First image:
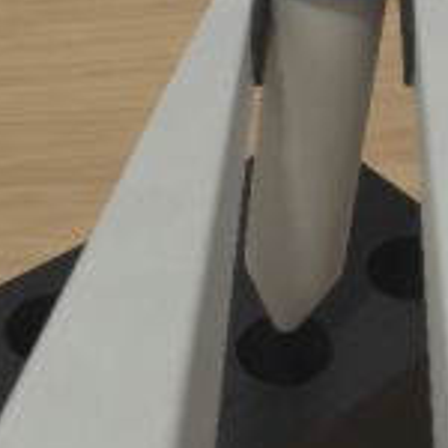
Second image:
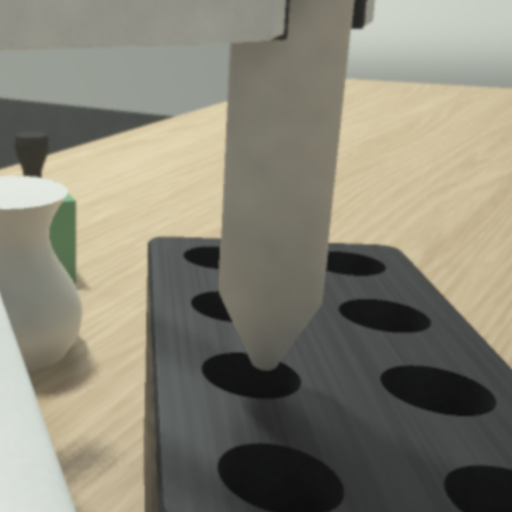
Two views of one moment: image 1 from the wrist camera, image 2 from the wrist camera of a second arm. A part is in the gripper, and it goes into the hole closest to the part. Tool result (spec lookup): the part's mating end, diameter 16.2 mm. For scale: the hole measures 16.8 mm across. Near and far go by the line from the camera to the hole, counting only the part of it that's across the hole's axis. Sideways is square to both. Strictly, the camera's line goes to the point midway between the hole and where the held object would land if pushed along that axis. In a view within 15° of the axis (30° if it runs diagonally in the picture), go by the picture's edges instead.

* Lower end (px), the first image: x=285, y=323
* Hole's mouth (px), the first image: x=284, y=348
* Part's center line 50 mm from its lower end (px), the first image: x=318, y=78
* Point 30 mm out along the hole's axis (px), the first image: x=276, y=225
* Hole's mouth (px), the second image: x=250, y=374
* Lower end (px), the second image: x=264, y=362
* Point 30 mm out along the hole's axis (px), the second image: x=258, y=216
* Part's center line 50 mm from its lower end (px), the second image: x=284, y=93
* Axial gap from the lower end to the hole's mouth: 3 mm
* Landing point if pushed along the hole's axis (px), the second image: x=263, y=380
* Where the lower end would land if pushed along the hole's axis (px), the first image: x=286, y=336

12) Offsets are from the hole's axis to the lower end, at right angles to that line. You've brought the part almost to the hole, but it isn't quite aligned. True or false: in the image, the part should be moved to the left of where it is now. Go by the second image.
True

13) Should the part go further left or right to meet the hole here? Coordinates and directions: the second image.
left

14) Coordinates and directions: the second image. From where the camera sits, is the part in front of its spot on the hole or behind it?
in front

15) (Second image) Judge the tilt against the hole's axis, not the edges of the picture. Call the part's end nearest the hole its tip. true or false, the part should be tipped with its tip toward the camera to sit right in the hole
true

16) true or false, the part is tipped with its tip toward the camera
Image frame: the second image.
false

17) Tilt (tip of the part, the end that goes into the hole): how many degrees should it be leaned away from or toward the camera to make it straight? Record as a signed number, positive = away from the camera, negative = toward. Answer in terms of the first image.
4.7°

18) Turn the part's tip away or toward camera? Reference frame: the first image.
away
